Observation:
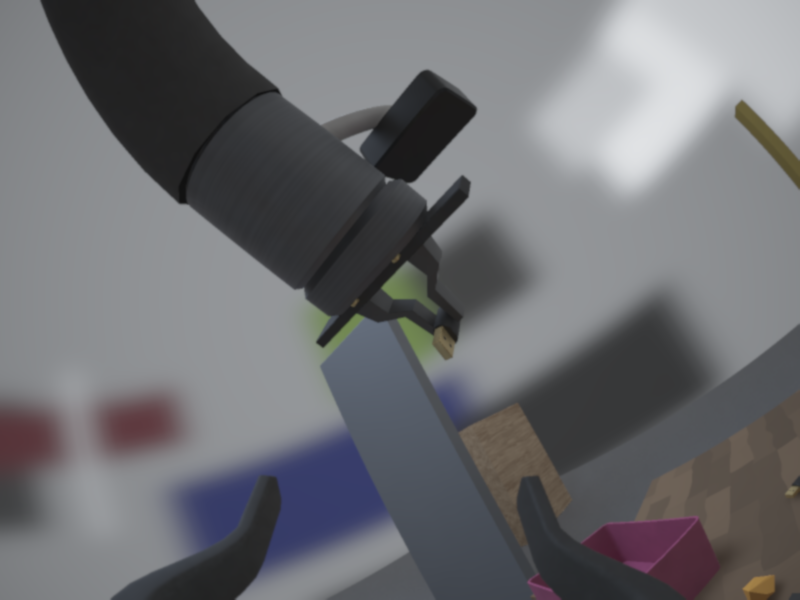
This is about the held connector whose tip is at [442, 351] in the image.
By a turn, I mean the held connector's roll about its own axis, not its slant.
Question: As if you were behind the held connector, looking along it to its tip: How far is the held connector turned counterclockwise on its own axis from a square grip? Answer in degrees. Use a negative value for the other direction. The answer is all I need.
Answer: 14.5
